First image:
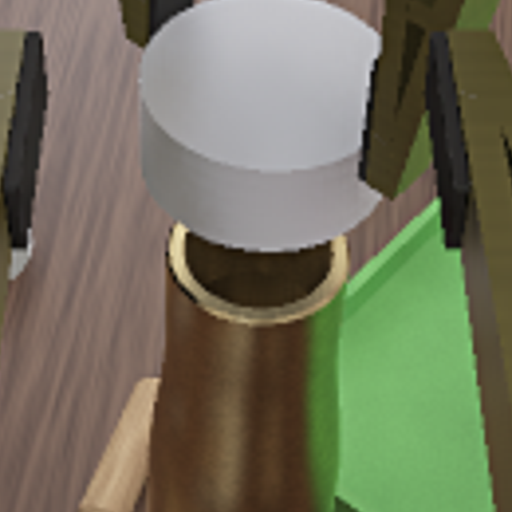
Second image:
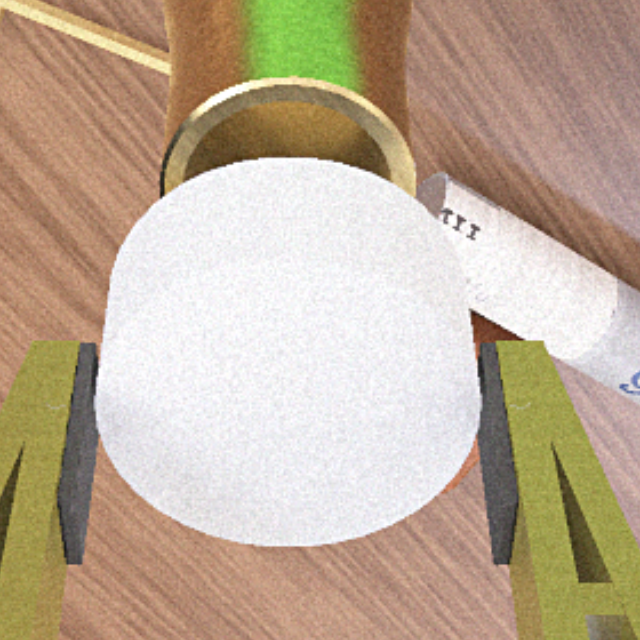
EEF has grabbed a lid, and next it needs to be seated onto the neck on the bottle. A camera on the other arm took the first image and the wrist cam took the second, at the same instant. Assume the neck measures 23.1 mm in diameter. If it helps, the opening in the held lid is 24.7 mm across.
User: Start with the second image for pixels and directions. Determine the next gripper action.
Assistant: It's lined up and straight, so push it straight on.
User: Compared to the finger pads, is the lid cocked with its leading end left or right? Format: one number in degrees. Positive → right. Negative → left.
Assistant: 0
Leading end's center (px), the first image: (264, 158)
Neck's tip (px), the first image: (258, 249)
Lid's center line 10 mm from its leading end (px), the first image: (268, 96)
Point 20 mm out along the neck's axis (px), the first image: (266, 136)
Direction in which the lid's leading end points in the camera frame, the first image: [-0.04, 0.71, 0.70]
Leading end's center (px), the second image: (288, 307)
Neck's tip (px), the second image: (287, 193)
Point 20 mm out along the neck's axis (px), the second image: (287, 334)
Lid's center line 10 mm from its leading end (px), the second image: (288, 387)
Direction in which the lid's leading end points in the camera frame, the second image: [0.00, -0.68, 0.73]
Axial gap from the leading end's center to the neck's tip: 16 mm
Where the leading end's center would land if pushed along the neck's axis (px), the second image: (288, 194)
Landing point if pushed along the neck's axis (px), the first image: (258, 249)
